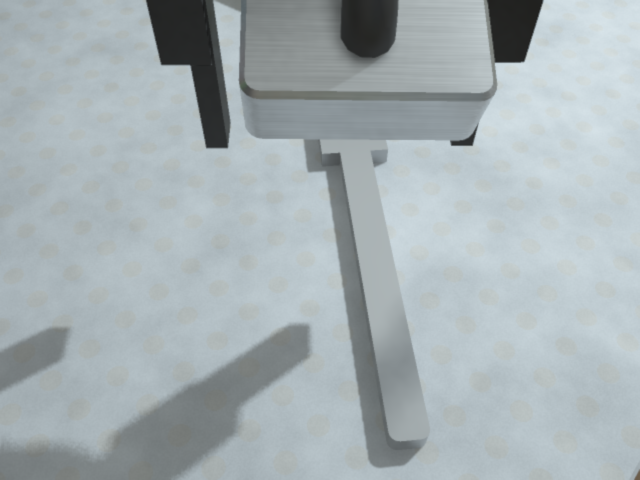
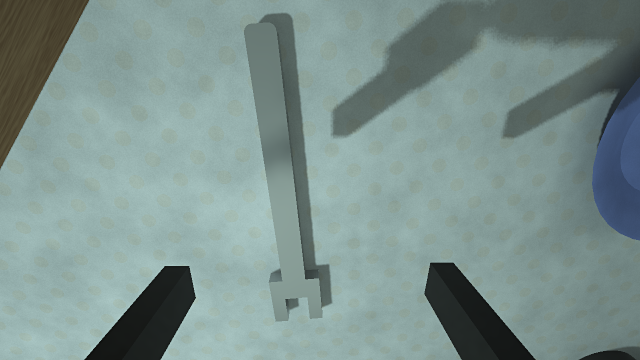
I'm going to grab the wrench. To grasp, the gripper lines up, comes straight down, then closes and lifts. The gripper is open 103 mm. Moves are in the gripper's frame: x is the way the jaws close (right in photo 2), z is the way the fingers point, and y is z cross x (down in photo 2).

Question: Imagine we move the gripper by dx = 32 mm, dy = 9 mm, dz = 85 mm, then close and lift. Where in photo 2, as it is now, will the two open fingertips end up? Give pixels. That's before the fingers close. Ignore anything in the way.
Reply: [287, 210] and [415, 209]

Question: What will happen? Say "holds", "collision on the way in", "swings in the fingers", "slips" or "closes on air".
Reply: collision on the way in

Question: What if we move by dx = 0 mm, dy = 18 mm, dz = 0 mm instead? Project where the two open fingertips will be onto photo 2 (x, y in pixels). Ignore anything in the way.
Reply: [201, 311] and [419, 306]

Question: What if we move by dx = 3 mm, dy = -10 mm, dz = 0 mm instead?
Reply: [198, 261] and [436, 258]

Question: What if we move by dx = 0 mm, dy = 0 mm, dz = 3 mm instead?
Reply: [197, 274] and [422, 271]

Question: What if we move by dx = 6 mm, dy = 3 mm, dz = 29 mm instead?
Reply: [229, 246] and [412, 244]

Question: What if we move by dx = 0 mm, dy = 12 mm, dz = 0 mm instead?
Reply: [198, 300] and [421, 296]

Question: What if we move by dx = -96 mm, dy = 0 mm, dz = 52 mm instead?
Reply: [77, 222] and [243, 221]

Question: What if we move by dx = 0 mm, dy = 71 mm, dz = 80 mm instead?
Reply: [251, 278] and [371, 277]
